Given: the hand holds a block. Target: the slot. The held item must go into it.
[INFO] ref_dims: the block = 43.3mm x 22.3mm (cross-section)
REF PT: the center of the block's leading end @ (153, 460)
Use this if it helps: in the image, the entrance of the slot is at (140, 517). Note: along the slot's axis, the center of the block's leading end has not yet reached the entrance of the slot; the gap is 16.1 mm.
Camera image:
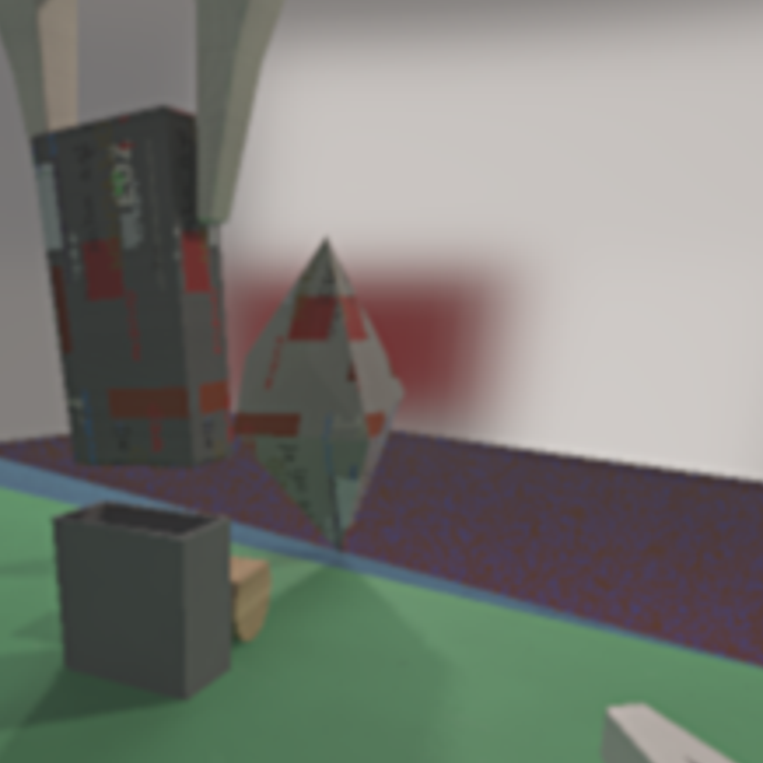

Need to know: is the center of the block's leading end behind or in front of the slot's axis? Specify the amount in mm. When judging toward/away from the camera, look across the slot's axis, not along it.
Can't tell exactly from this view: probably between 3.0 mm in front and 15.0 mm behind. I'd look again from closer, or from another side.
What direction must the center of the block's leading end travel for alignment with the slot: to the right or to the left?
Left
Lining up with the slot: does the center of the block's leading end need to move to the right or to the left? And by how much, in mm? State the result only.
Left, 4.4 mm
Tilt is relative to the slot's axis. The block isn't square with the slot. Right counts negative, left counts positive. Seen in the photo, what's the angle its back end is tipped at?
4°
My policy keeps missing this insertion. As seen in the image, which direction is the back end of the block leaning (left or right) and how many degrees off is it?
Left, 4 degrees
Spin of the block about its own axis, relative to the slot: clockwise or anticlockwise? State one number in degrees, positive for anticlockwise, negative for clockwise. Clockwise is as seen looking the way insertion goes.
0
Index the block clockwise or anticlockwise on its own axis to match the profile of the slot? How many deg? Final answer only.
0°
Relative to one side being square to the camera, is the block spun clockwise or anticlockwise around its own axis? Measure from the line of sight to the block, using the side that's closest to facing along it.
Clockwise
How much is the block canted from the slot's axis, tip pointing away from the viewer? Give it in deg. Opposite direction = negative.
-2
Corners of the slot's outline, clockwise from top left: (58, 516), (106, 501), (223, 518), (181, 536)
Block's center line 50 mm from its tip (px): (135, 277)
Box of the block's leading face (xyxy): [78, 453, 230, 467]
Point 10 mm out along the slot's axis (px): (139, 484)
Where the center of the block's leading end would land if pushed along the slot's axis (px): (155, 512)
